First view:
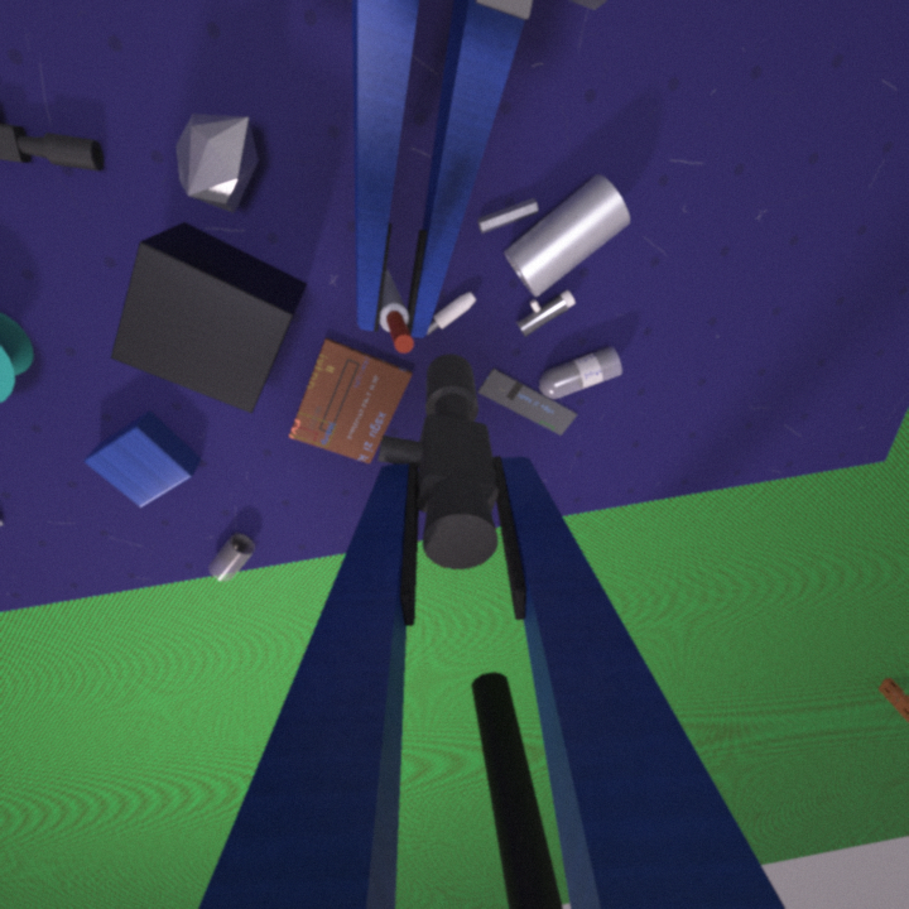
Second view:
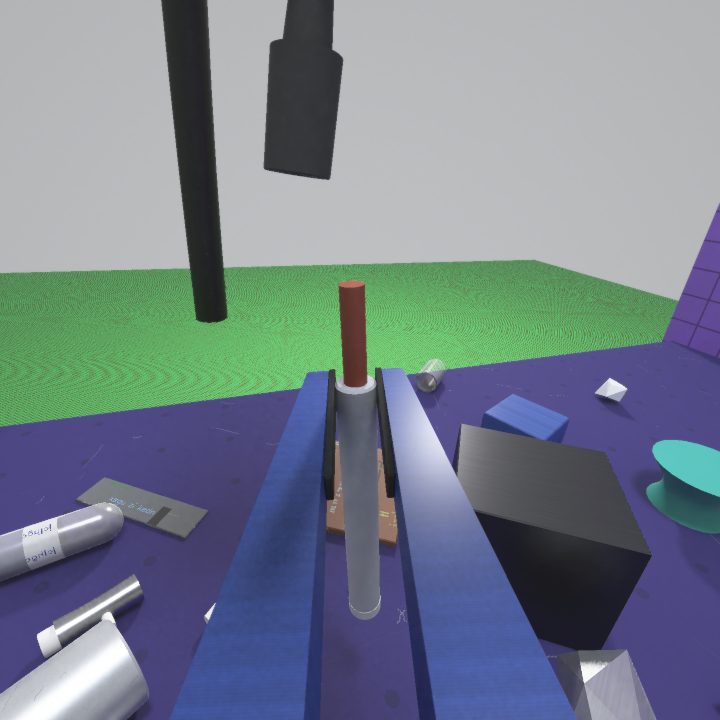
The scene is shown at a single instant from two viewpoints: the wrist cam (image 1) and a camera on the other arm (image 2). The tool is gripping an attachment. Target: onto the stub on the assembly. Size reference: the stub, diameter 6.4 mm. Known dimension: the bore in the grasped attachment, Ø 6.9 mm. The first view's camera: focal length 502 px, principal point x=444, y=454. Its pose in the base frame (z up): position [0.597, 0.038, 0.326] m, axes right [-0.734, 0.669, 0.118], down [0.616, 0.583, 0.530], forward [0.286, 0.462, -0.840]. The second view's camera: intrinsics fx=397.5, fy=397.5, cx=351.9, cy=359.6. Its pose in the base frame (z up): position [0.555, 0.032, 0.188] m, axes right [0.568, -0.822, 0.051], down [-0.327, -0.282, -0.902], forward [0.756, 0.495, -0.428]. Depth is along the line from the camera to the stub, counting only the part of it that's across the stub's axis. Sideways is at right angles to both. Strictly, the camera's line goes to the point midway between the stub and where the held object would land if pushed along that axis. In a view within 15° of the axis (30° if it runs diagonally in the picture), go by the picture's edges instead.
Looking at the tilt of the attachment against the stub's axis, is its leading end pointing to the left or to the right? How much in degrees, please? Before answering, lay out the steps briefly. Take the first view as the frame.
Leading end at x=449, y=375
50 mm back along its center line: x=455, y=473
If it were straight, that would be at x=498, y=468
The difference has a component of 40.7 px to the left
At about 4.55 px/mm, that's 40.7 / 4.55 = 8.9 mm
Its back end leans asin(8.9 / 50) = 10° that way, so its leading end points to the right
=> 10° right

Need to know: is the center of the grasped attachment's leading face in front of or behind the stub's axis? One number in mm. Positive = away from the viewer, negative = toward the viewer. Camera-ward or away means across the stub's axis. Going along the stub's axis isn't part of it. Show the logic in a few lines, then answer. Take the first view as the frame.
The first view: leading end at x=449, y=375, stub at x=404, y=344
The second view: leading end at x=297, y=174, stub at x=351, y=284
Let g be the gap along the axis, d the offset away from the first view's camera, and s the offset to the right in the first view
s ≈ 9.1 mm
In the first view it looks 13.4 mm out along the axis: 0.38 g + 0.92 d - 0.07 s = 13.4
In the second view it looks 23.2 mm out along the axis: 0.97 g + 0.21 d - 0.14 s = 23.2
Solving: g = 24.1 mm, d = 5.3 mm
=> 5.3
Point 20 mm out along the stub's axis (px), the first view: x=413, y=367
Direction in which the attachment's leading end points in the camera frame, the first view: [-0.02, -0.56, 0.83]
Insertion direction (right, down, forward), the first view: [-0.20, -0.54, 0.82]
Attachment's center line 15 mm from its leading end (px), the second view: x=303, y=92
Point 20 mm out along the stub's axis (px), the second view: x=347, y=193
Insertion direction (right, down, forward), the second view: [0.04, 0.90, 0.43]
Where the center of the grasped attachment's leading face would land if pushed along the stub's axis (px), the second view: x=307, y=286
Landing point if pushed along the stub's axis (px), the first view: x=434, y=346

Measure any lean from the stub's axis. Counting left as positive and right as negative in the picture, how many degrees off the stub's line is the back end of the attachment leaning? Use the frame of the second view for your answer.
-11°

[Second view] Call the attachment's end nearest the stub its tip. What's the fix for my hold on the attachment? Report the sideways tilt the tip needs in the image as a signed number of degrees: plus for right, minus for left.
11°

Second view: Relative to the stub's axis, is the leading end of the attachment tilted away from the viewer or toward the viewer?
Toward

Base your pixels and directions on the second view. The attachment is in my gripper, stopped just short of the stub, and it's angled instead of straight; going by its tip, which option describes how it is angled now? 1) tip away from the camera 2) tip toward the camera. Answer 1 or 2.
2
